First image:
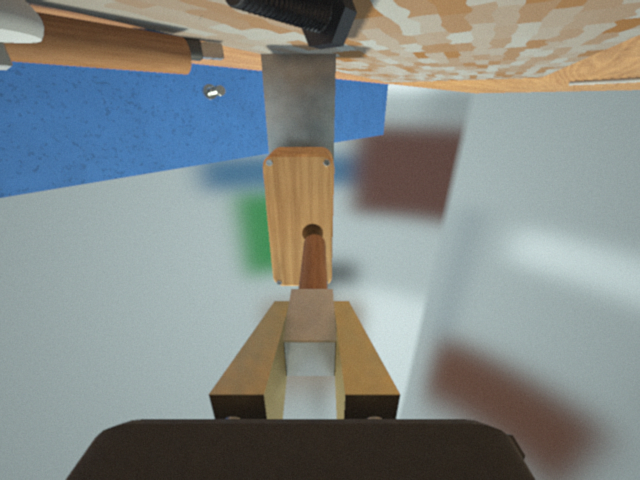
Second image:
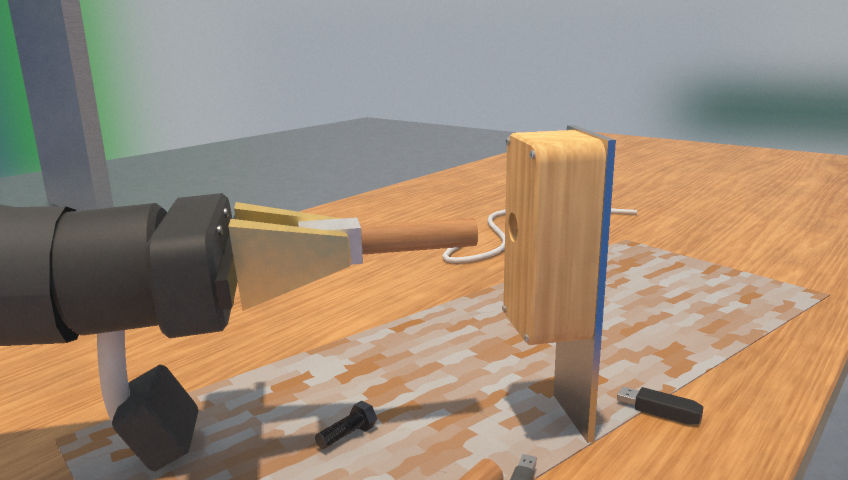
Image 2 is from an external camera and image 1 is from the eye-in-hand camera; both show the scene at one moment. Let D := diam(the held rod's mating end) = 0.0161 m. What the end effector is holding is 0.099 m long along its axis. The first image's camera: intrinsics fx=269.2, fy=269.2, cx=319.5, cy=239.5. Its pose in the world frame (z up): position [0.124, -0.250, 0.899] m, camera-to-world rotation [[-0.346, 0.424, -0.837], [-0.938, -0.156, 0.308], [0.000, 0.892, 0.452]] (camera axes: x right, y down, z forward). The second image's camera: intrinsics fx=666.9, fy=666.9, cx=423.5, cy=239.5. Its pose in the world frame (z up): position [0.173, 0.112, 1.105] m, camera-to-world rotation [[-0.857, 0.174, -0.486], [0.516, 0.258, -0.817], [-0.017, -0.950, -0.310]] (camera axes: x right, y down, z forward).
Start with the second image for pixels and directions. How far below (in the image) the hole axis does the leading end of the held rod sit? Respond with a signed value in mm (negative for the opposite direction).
1.1
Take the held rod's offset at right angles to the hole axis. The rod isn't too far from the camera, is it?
Yes, it is.
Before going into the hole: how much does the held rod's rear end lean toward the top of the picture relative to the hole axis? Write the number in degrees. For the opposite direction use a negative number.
0
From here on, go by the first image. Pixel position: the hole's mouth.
(312, 233)
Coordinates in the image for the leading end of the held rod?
(314, 244)
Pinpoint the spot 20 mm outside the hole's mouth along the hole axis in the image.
(312, 245)
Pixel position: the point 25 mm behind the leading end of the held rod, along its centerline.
(313, 262)
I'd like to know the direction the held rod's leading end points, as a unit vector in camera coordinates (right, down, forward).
[0.00, -0.45, 0.89]
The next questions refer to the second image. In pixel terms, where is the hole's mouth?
(513, 227)
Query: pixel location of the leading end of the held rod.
(474, 232)
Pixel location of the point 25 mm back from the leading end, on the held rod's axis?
(431, 235)
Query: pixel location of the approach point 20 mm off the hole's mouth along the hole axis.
(479, 229)
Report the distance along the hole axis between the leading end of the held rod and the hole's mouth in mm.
22.3 mm
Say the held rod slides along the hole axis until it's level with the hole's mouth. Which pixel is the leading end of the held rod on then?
(511, 229)
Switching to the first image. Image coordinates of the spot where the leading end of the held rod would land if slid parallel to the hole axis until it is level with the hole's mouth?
(315, 231)
